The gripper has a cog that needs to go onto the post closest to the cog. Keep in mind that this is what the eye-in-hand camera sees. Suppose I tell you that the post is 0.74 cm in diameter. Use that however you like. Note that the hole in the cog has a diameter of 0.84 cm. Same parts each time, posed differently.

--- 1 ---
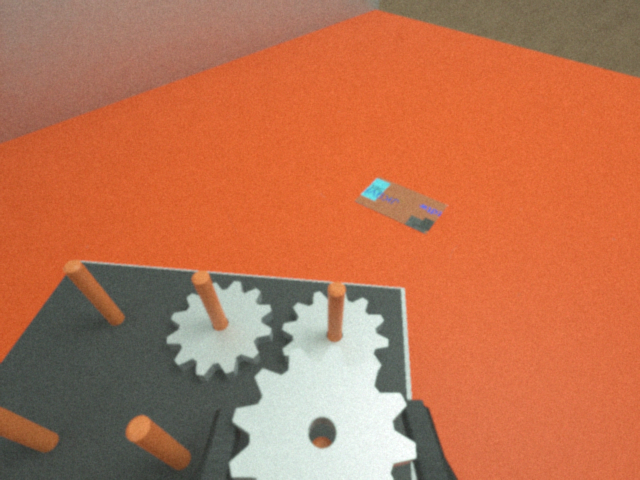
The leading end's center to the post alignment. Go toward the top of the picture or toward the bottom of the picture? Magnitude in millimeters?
down, 2.6 mm
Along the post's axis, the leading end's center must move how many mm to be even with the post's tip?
Unclear from nearly end-on: probably 0 to 9 mm. A look from the side would help.

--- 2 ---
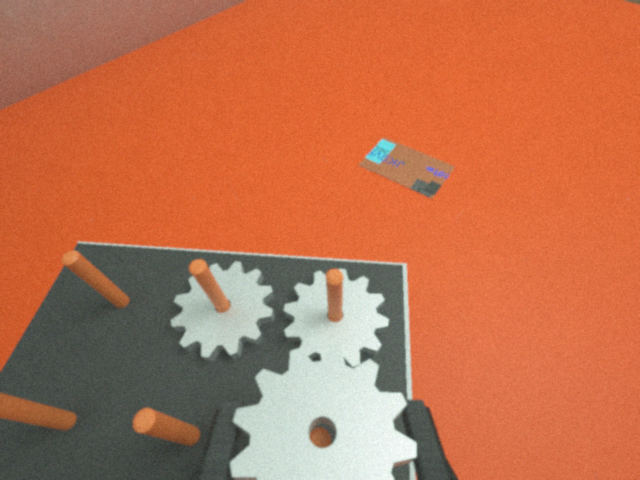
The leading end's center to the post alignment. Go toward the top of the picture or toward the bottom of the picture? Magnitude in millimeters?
0.0 mm
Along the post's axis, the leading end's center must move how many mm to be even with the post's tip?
Unclear from nearly end-on: probably 0 to 12 mm. A look from the side would help.
